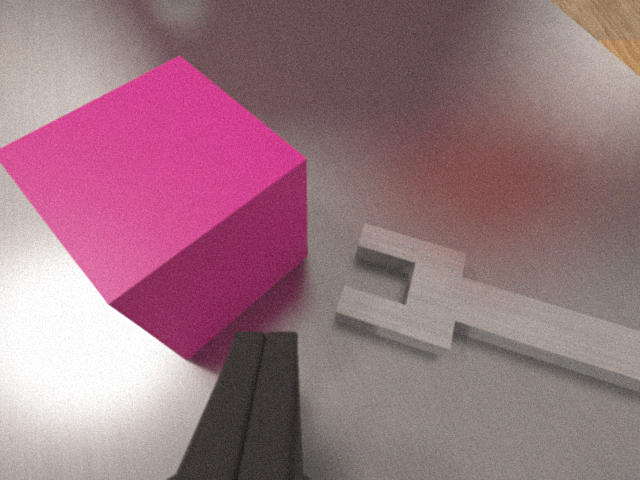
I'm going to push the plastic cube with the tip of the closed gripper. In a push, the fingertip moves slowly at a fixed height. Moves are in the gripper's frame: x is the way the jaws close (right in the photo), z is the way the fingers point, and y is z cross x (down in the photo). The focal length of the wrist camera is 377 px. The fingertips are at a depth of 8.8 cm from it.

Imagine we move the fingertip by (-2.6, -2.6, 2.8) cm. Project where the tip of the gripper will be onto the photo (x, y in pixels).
(184, 217)

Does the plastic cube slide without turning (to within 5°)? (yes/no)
yes

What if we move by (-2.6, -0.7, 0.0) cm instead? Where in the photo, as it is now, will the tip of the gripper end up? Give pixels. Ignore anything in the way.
(150, 331)

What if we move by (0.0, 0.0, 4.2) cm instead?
(281, 283)

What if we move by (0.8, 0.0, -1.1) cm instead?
(300, 390)

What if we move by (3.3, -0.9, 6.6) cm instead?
(369, 236)

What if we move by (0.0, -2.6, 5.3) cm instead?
(281, 200)

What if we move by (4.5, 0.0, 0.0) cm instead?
(459, 358)

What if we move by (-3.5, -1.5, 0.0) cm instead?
(103, 300)

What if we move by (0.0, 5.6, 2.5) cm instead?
(280, 453)
